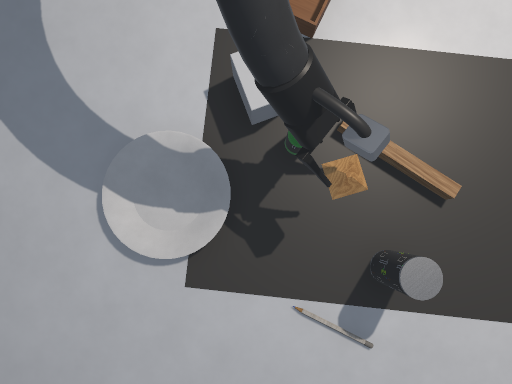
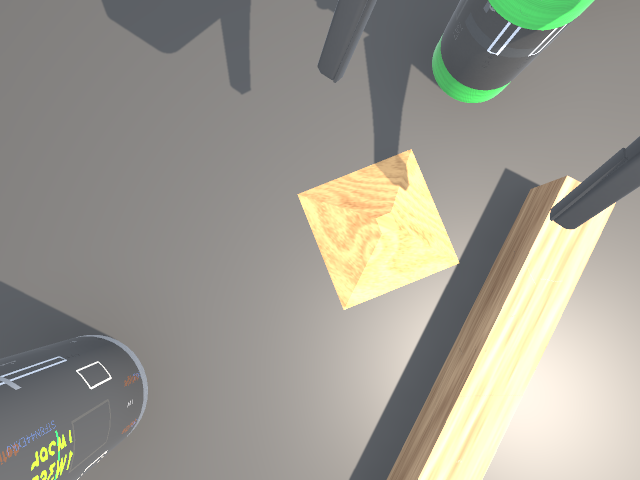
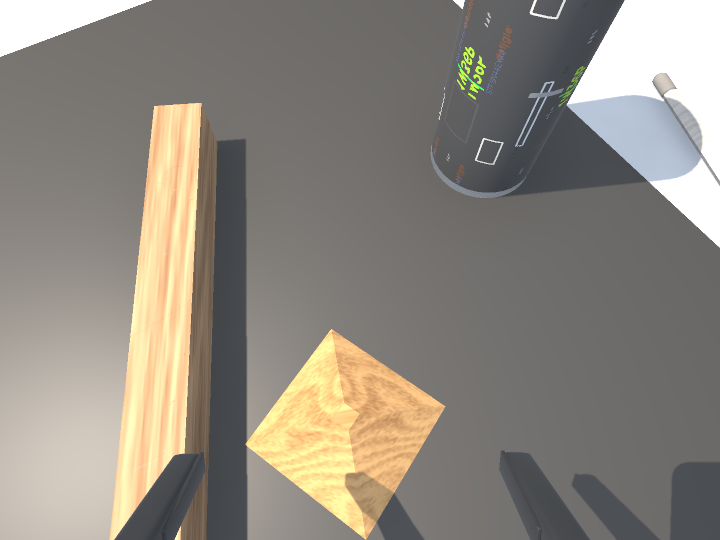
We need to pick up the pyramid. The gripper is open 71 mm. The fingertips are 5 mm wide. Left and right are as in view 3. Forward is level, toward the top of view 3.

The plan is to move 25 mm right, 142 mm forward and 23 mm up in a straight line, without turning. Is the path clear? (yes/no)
no
